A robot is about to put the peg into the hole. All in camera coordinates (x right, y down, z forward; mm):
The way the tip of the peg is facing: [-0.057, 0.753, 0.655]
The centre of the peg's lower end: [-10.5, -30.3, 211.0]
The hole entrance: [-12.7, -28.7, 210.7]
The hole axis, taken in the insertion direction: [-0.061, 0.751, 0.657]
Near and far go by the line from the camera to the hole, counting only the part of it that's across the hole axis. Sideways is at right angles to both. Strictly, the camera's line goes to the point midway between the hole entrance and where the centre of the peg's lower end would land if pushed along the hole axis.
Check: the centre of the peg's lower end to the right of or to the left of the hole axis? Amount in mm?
Right, 2.2 mm
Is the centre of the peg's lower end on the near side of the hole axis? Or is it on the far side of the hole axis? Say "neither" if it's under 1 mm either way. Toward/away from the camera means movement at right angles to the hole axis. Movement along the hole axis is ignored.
Far side
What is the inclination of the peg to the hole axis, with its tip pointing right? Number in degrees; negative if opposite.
0
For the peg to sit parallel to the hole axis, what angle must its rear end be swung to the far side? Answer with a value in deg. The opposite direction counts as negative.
0
